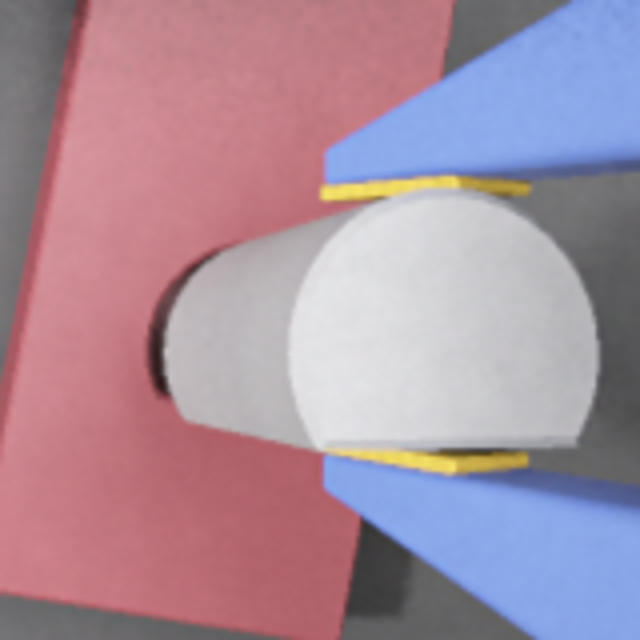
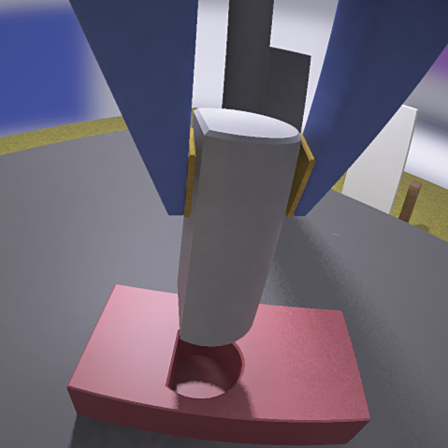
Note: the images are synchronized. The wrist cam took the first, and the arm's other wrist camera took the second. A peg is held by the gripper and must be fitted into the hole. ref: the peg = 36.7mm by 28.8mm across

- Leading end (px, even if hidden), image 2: (205, 310)
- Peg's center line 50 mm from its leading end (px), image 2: (226, 187)
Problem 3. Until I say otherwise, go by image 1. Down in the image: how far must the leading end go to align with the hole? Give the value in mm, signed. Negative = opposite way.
0
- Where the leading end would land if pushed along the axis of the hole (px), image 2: (199, 353)
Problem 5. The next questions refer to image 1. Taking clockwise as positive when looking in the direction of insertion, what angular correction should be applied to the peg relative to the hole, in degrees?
11°
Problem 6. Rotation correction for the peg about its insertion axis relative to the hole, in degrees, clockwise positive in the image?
+11
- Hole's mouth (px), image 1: (253, 350)
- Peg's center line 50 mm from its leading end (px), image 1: (387, 353)
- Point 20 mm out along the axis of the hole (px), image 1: (284, 353)
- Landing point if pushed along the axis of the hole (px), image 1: (234, 349)
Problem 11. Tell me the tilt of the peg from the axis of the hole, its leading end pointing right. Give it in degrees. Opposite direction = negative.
0
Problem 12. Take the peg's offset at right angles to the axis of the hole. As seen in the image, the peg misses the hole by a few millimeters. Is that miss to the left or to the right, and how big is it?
To the left, 3 mm
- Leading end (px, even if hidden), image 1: (275, 353)
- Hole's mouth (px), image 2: (199, 360)
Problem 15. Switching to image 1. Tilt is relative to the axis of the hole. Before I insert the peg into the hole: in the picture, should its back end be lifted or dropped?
Dropped
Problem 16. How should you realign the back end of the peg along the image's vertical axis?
Tilt it down
